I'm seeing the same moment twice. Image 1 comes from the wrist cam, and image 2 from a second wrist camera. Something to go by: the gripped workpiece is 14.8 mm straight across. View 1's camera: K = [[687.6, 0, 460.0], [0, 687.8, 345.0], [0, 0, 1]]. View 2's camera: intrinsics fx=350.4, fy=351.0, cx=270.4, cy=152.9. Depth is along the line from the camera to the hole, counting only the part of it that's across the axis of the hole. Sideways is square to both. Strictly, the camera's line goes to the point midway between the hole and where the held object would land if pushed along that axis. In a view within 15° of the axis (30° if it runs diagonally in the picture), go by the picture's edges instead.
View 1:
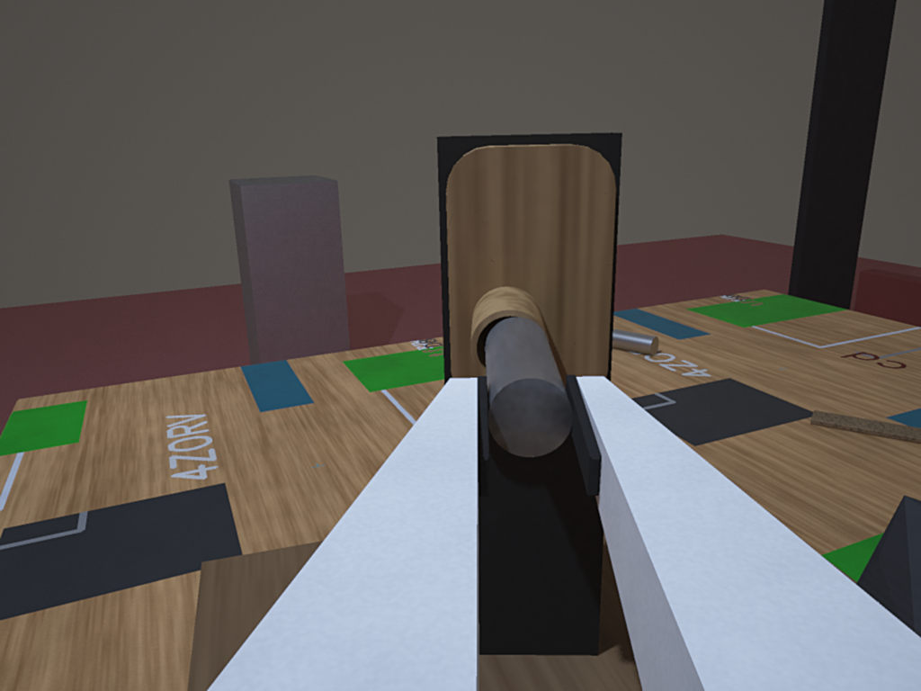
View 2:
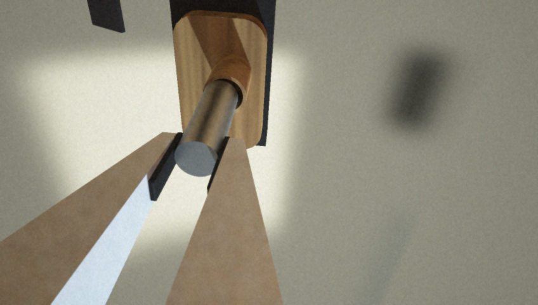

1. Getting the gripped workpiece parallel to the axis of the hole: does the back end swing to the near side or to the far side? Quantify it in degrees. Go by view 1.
far side, 1.2 deg
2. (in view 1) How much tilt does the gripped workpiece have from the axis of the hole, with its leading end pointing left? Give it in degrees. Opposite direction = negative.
0.8
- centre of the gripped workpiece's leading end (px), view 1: (516,347)
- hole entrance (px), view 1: (509,348)
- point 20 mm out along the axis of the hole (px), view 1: (512,377)
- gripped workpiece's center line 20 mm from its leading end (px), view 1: (521,374)
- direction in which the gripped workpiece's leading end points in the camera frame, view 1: [0.02, -0.28, 0.96]
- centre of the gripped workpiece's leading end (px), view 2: (220,96)
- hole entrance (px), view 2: (224,95)
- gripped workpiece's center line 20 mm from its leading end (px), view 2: (211,121)
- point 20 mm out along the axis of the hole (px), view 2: (216,119)
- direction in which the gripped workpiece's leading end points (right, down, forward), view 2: [0.06, -0.60, 0.80]
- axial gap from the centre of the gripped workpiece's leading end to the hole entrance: 0.3 mm
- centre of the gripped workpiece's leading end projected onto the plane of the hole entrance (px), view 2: (220,96)
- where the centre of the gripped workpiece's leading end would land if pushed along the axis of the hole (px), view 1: (516,347)
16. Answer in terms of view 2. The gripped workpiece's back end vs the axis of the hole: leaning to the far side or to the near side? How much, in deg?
far side, 1.4 deg
